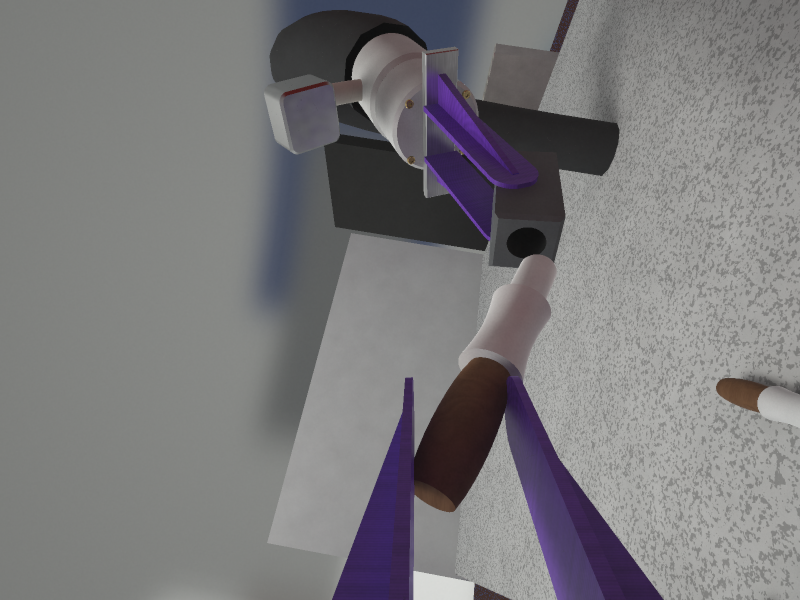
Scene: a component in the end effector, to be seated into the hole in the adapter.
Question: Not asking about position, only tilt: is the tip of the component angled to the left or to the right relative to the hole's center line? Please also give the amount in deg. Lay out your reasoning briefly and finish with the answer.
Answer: Tip at (539, 267)
50 mm back along its center line: (493, 364)
If it were straight, that would be at (545, 373)
The difference has a component of 52.3 px to the left
At about 3.39 px/mm, that's 52.3 / 3.39 = 15.4 mm
Its rear end leans asin(15.4 / 50) = 18° that way, so its tip points to the right
Answer: Right, 18°
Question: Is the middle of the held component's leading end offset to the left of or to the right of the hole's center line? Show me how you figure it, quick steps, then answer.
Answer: Tip at (539, 267), hole at (526, 243)
Gap along the axis ≈ 15.0 mm
Pushed straight in, it lands at (538, 243)
Its miss has a component of 11.7 px to the right
Scale that way ≈ 2.59 px/mm
Offset = 11.7 / 2.59 = 4.5 mm
Answer: Right
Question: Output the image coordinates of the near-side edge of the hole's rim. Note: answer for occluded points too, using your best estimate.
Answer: (525, 227)
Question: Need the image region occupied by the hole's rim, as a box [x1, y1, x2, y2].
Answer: [506, 227, 546, 258]
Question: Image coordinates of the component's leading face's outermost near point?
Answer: (539, 254)
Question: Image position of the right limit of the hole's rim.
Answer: (546, 241)
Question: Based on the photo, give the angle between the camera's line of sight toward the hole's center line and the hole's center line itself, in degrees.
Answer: 36°
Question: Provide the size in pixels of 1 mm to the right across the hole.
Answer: 2.6
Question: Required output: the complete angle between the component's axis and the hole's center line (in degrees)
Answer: 18°
